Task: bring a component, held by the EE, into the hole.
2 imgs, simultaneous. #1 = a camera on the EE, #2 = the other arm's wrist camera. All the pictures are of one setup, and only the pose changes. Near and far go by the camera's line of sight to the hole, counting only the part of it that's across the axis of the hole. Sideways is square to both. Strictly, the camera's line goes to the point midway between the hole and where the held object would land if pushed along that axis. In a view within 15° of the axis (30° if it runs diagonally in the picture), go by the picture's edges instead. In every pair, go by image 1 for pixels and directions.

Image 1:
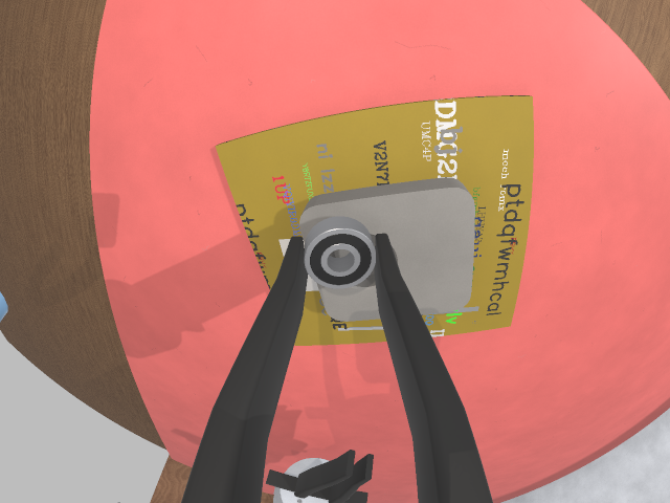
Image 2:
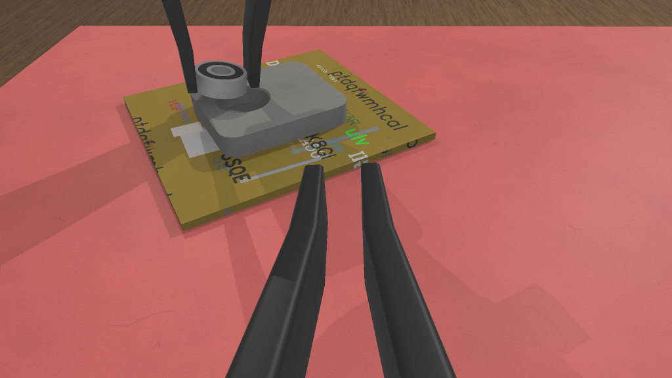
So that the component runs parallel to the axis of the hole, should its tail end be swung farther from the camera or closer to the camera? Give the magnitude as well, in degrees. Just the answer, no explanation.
2 degrees farther

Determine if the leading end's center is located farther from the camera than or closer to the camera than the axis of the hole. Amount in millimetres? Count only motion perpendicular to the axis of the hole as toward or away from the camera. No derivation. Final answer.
10.1 mm closer

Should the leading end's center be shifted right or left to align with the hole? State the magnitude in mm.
12.8 mm right
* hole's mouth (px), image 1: (363, 263)

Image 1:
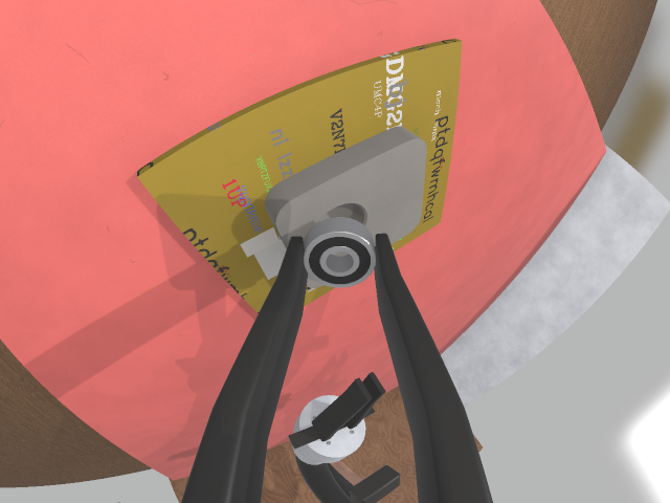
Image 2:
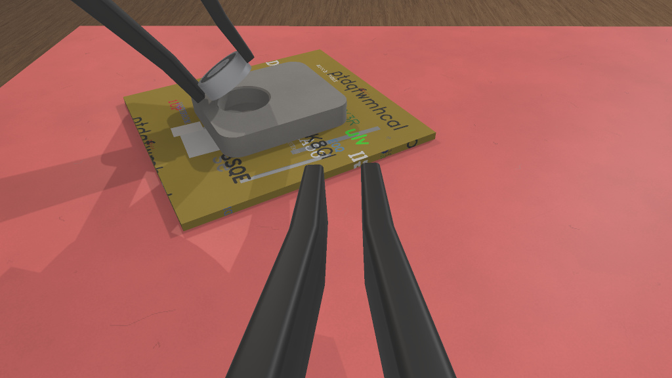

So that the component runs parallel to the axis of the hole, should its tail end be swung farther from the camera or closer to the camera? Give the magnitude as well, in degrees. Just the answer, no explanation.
27 degrees farther

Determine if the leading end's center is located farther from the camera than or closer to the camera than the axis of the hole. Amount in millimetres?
4.5 mm closer

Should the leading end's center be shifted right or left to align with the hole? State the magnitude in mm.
4.0 mm right
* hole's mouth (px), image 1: (338, 231)

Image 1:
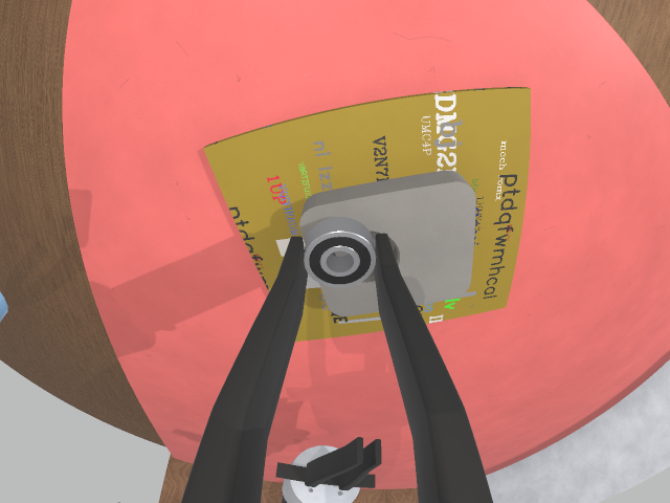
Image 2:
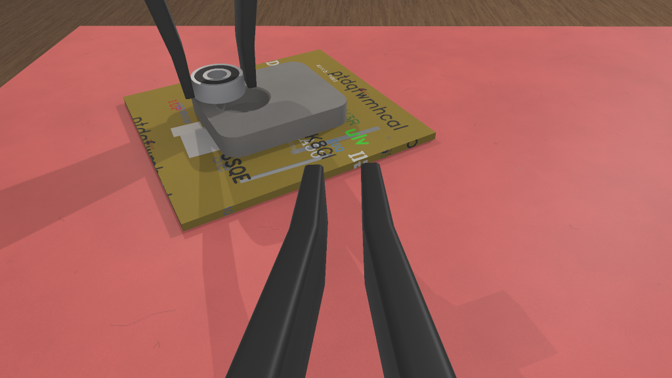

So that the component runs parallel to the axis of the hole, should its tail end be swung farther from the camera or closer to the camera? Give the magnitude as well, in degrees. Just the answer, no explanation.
0 degrees

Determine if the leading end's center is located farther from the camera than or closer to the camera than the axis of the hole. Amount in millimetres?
10.7 mm closer

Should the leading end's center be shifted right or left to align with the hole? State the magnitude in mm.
12.3 mm right
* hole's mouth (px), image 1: (365, 260)

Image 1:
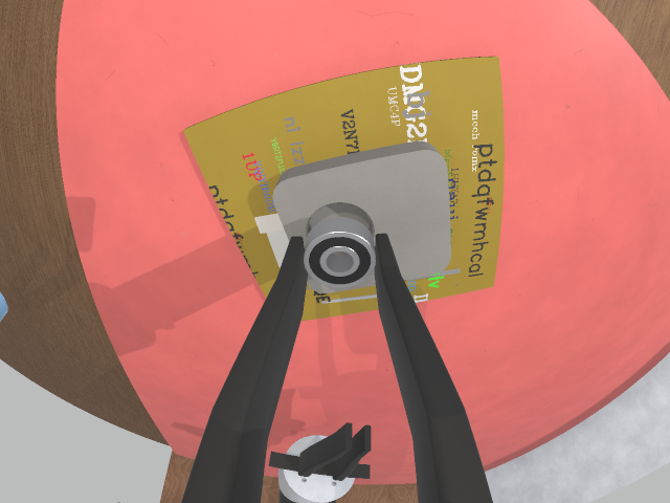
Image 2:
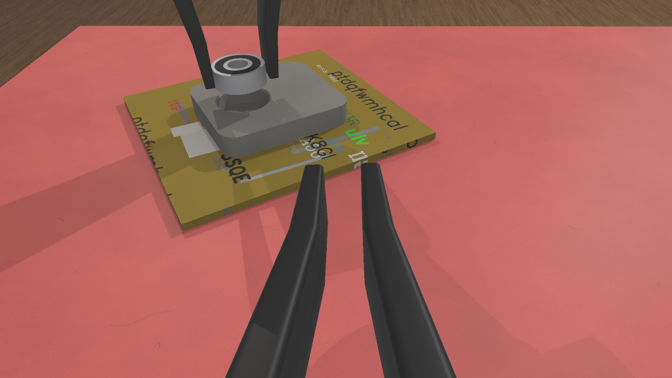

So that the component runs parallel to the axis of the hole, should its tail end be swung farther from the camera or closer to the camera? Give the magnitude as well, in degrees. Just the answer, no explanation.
0 degrees

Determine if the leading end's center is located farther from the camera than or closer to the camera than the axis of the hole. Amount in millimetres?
0.0 mm

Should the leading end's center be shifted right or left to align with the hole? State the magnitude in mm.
0.0 mm
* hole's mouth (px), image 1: (340, 232)
